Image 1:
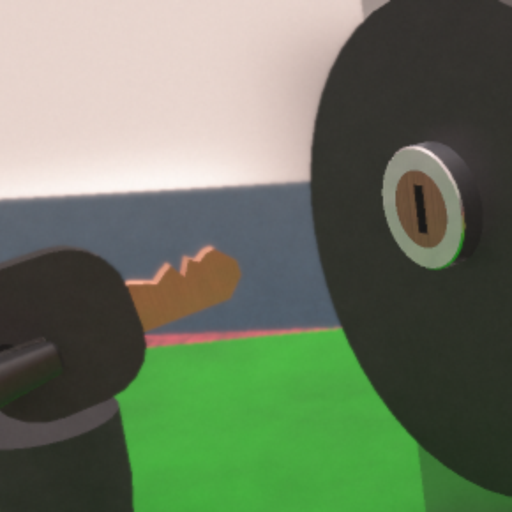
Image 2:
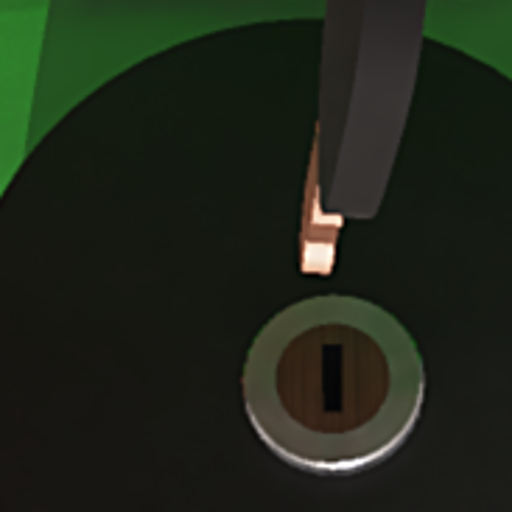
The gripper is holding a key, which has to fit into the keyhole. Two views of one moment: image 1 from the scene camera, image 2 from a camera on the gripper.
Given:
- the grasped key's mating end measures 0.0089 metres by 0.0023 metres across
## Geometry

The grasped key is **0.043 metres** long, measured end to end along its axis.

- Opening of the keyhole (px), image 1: [420, 209]
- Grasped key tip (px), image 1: [236, 266]
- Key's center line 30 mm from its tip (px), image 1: [57, 333]
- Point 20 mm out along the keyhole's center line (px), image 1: [335, 233]
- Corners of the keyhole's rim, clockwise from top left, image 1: [413, 184], [422, 185], [428, 234], [419, 232]
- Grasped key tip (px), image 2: [313, 246]
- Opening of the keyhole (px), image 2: [332, 377]
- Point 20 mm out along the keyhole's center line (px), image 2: [324, 327]
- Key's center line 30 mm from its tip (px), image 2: [364, 16]
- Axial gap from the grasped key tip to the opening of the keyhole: 41 mm
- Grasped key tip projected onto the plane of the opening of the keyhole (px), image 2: [333, 371]
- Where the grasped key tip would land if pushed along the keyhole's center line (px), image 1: [421, 213]
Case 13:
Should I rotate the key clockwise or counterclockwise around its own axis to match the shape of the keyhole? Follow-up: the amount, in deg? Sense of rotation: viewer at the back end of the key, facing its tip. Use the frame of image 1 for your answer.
Counterclockwise, 1°
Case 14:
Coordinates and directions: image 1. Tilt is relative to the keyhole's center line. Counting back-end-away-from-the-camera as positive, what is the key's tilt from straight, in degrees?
12 degrees
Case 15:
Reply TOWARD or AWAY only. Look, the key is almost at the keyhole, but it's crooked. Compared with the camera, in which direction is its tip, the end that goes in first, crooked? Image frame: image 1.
TOWARD
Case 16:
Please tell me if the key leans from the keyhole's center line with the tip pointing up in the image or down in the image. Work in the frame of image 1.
Up
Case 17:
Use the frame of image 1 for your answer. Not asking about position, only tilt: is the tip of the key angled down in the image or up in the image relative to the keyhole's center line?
Up
